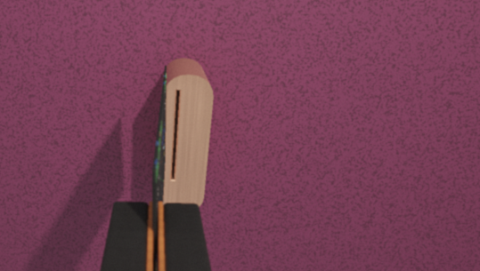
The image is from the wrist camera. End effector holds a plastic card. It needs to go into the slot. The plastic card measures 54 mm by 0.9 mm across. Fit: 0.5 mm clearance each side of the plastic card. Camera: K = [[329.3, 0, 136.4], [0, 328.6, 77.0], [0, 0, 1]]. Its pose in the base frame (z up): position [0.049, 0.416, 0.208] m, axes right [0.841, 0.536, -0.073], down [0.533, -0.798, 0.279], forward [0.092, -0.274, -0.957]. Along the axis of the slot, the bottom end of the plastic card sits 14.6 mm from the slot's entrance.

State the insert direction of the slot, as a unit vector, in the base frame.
[0.00, 0.00, -1.00]

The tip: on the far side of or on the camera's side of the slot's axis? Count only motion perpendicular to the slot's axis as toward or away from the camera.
Camera's side

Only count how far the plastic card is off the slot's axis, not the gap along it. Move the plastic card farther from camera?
Yes

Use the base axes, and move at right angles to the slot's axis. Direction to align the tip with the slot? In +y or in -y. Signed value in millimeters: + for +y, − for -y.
-12

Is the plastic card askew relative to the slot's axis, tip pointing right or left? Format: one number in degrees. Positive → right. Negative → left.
2.6

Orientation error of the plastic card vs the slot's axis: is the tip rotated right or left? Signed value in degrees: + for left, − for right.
-2.6

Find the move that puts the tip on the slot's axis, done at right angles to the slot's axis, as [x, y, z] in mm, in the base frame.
[15.3, -12.2, 0.0]

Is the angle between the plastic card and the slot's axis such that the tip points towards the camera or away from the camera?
Towards

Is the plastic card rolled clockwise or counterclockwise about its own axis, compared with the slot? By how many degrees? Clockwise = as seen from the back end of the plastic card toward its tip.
2.0° counterclockwise
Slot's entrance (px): (175, 137)
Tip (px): (165, 116)
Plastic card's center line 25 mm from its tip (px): (163, 141)
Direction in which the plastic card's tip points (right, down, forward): [0.11, -0.32, 0.94]
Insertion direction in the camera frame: [0.07, -0.28, 0.96]
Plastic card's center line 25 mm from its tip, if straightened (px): (165, 139)
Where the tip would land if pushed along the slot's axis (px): (164, 106)
